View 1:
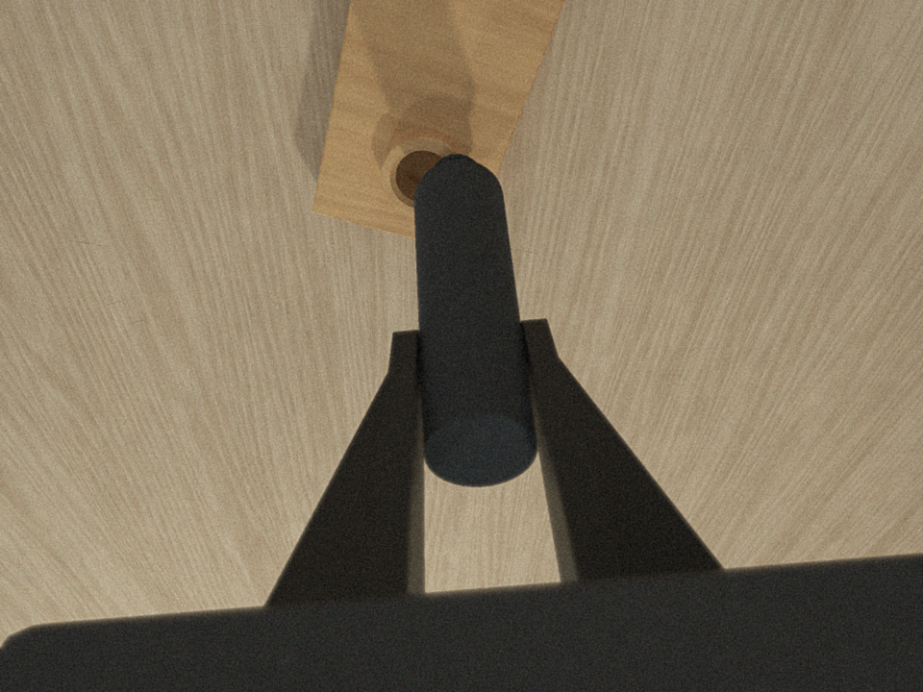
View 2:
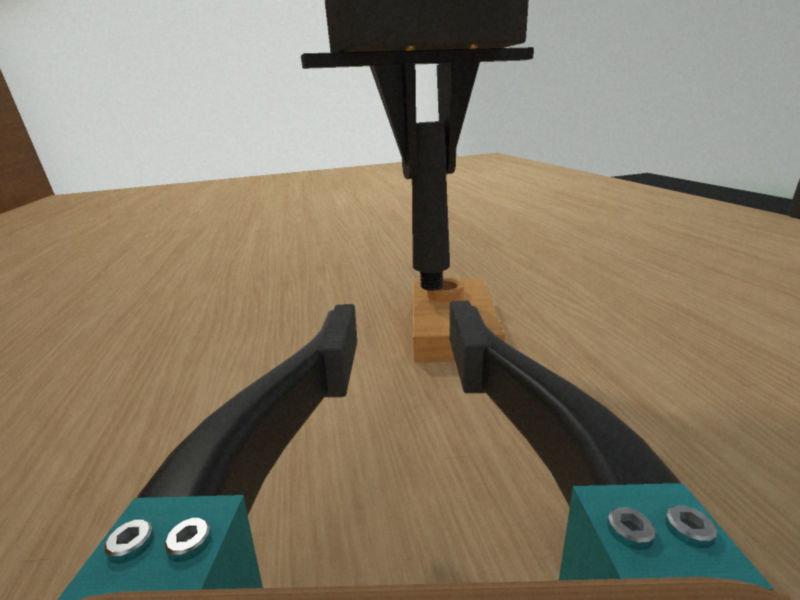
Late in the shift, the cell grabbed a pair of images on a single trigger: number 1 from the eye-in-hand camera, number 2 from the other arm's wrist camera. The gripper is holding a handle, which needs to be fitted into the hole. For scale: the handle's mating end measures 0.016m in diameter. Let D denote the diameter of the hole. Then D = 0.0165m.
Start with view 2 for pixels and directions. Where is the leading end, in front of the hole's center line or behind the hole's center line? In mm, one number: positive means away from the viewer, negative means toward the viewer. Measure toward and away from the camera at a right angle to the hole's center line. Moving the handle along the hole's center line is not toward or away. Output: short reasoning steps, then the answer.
View 2: leading end at (431, 286), hole at (445, 283)
View 1: leading end at (456, 178), hole at (423, 179)
Let g be the gap along the axis, d the offset away from view 2's camera, and s the offset to the right in view 2
s ≈ -9.2 mm
In view 2 it looks -1.5 mm out along the axis: 0.91 g + 0.41 d + 0.01 s = -1.5
In view 1 it looks -0.6 mm out along the axis: 0.43 g + 0.86 d - 0.28 s = -0.6
Solving: g = 0.2 mm, d = -3.8 mm
Answer: -3.8
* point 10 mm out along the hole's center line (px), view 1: (422, 195)
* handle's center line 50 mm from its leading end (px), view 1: (465, 273)
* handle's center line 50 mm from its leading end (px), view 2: (430, 213)
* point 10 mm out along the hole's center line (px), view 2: (445, 270)
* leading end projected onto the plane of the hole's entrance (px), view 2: (431, 286)
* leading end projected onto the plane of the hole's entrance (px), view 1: (456, 178)
